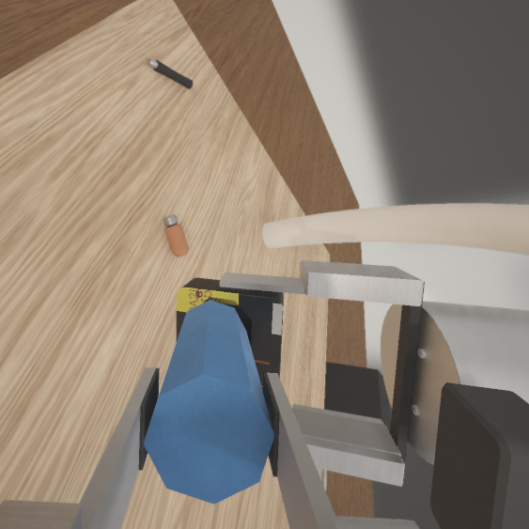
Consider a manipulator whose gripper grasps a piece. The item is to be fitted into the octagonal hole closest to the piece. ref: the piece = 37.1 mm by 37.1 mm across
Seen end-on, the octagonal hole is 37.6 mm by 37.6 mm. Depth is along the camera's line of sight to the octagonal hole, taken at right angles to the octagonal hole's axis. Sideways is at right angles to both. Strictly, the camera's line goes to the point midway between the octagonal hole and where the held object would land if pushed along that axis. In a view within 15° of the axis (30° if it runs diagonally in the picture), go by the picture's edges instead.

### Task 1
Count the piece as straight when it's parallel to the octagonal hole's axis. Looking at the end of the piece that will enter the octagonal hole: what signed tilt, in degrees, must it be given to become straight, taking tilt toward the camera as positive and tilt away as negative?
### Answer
11°
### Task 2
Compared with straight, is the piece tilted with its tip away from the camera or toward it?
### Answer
It's tilted with its tip away from the camera.
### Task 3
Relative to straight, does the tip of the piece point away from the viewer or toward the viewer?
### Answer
away
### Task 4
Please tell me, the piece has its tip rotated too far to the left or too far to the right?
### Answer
Too far to the left.
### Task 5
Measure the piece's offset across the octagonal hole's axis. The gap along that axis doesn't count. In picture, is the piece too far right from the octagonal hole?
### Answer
No
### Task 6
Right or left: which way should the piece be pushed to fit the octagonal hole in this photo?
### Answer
It should be pushed to the right.
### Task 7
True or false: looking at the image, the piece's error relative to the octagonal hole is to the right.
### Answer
False
